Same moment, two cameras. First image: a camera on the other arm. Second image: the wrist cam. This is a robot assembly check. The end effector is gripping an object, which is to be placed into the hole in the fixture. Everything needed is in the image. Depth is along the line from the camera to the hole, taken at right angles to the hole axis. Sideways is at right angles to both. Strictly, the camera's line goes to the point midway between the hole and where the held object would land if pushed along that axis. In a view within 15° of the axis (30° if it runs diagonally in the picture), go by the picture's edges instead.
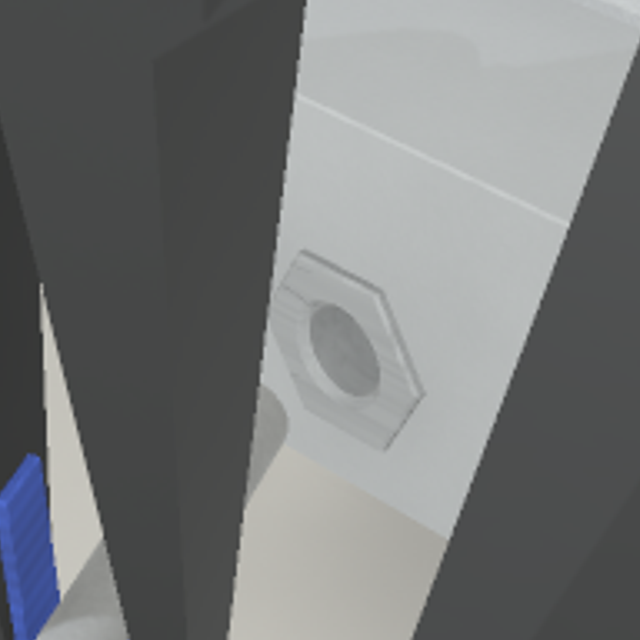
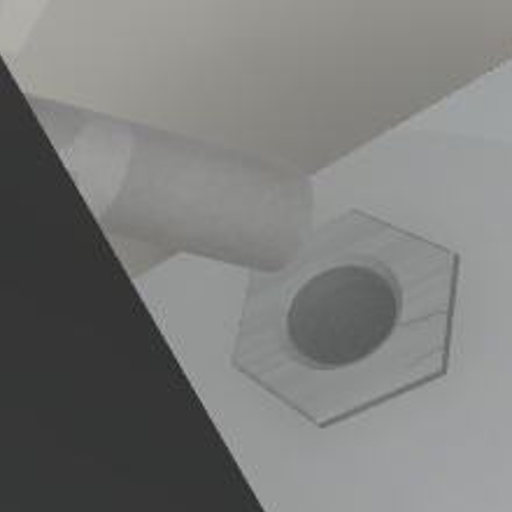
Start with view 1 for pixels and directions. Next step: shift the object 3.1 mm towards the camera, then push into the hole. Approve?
No. Tilt the object's tail end 18° up in the image and 19° away from the camera, pivoting on its leading end. Then make that move, and guide it straight in.
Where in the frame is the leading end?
(241, 415)
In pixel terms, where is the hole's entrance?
(337, 355)
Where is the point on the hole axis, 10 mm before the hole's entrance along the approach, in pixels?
(267, 396)
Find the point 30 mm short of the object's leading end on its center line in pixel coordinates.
(128, 597)
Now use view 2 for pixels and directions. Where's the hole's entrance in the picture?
(333, 309)
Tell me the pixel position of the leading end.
(275, 217)
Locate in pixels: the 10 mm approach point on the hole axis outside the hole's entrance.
(275, 257)
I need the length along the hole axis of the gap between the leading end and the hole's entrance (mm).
11.9 mm
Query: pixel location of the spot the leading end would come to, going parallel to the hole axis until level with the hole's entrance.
(345, 279)
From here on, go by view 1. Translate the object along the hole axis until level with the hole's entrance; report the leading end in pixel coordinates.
(324, 366)
